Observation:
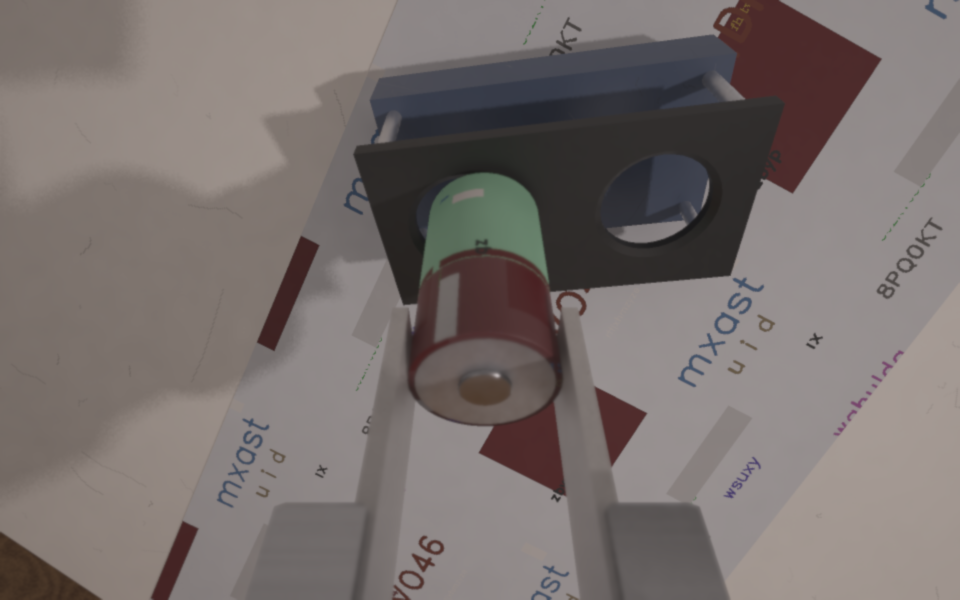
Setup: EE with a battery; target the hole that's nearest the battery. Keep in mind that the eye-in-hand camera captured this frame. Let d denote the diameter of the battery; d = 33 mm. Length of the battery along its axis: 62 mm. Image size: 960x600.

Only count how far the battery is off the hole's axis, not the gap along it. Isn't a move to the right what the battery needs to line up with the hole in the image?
No
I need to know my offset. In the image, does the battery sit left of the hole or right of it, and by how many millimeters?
Right of it, 5 mm
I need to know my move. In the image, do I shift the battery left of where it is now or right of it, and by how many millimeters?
Left of it, 5 mm
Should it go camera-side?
No.
